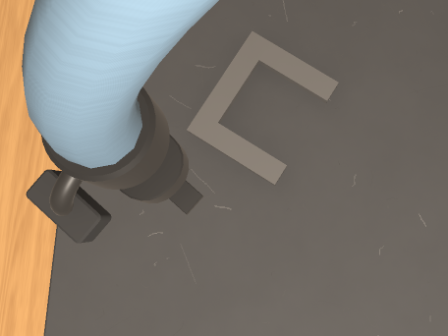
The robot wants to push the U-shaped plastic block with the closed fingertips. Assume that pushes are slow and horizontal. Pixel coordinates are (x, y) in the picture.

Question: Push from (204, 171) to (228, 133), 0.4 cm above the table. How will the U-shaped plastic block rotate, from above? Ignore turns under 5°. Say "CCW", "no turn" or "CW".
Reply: no turn
